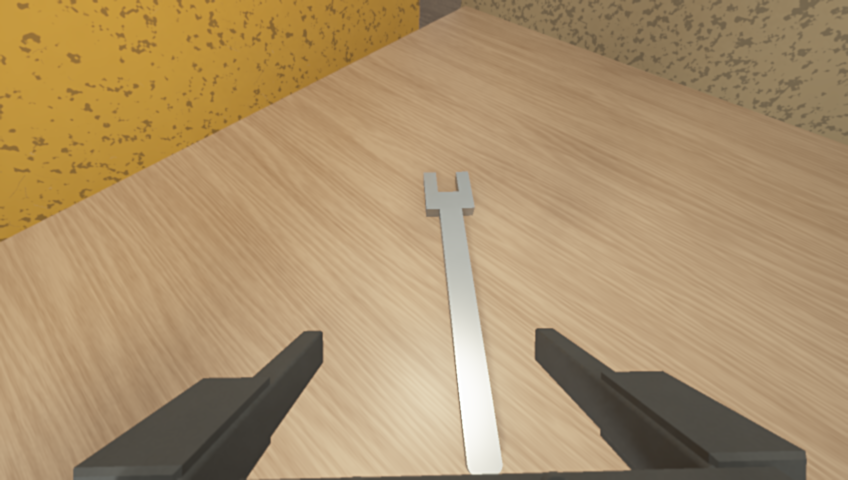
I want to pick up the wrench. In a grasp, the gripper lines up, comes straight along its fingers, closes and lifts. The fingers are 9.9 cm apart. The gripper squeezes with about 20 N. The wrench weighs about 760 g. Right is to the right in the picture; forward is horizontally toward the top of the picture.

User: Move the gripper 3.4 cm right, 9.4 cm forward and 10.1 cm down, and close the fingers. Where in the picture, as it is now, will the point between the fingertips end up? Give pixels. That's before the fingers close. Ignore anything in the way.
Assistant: [462, 269]

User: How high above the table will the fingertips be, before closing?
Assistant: 1.6 cm

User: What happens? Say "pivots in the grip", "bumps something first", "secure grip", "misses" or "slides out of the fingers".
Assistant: secure grip

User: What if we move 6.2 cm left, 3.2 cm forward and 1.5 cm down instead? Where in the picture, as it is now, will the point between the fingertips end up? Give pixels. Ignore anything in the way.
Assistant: [317, 294]

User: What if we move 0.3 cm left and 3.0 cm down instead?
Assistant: [422, 360]

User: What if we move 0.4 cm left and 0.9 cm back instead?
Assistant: [422, 367]

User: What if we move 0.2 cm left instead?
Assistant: [424, 345]

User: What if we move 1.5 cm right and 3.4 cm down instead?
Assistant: [454, 362]

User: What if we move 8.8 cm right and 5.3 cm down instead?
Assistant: [570, 369]

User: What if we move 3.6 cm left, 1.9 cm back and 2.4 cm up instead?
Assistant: [336, 380]

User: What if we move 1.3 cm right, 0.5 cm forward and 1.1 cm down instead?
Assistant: [453, 342]
